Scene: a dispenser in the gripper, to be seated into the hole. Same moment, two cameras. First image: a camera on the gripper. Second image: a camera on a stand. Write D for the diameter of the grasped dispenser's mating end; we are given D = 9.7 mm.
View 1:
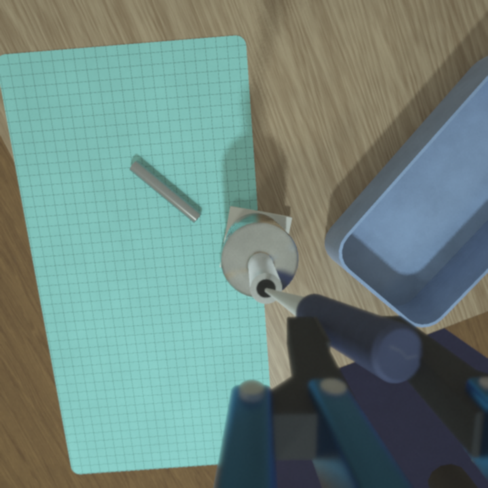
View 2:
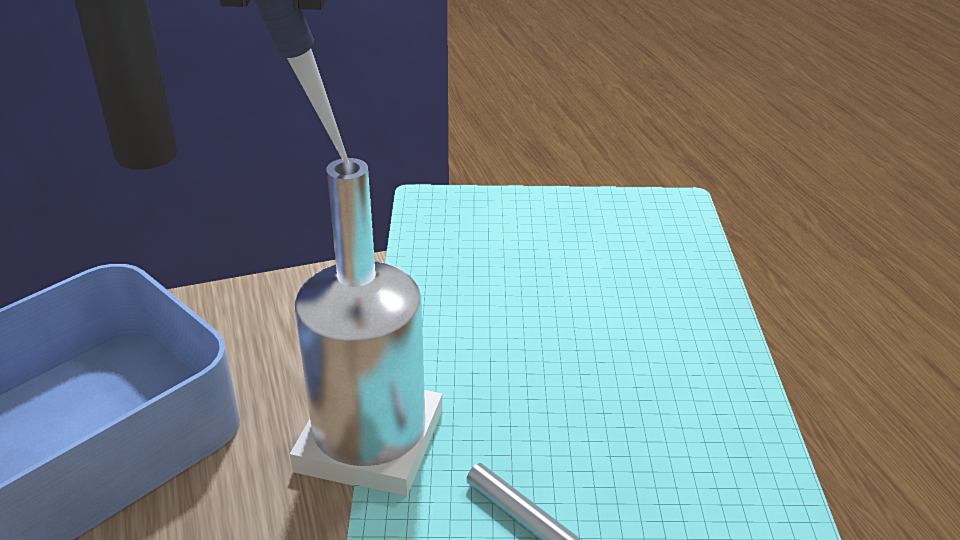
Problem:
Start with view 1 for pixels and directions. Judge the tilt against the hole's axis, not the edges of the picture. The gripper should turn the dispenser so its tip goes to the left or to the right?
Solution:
So the tip goes to the right.
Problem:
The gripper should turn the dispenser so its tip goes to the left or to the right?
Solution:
So the tip goes to the right.
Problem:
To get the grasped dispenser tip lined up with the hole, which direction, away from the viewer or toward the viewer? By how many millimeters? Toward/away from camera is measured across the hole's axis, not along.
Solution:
0.0 mm
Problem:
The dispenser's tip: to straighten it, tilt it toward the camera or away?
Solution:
Toward, by 5.1°.
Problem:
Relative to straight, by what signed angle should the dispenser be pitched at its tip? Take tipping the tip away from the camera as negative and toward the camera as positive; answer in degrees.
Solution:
+5.1°
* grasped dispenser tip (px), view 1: [266, 290]
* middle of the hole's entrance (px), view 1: [266, 288]
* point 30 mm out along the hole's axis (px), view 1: [270, 309]
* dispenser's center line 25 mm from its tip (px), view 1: [284, 298]
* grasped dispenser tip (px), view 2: [346, 162]
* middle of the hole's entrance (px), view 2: [347, 168]
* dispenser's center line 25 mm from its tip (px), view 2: [324, 112]
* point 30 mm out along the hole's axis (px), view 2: [341, 101]
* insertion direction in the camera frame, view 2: [-0.01, 0.80, 0.60]
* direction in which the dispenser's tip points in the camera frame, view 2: [0.24, 0.70, 0.68]
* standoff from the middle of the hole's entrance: 2.8 mm
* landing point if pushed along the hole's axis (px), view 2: [347, 168]
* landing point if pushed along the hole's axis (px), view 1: [266, 288]
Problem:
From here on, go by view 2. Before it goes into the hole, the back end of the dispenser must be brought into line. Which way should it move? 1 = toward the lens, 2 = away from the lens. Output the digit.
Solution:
2
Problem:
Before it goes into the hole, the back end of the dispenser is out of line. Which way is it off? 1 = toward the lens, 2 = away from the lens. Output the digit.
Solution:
1
